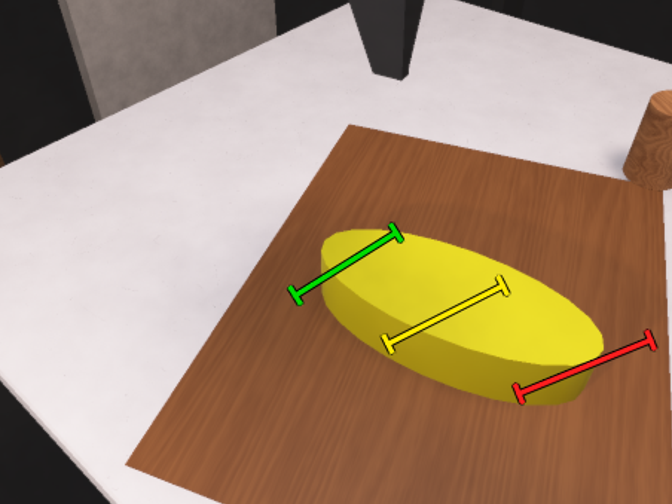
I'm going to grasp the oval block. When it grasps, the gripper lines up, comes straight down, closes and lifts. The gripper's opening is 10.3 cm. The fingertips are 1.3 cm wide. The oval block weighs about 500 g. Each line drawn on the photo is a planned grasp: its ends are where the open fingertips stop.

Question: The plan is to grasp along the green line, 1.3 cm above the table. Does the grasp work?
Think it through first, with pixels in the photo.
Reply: Open fingertips: (295, 295) and (396, 232)
Way in: clear.
The fingers overlap it by 3.0 cm from their tips.
They meet a corner or a slope.
That's too steep for friction to hold.
Answer: No
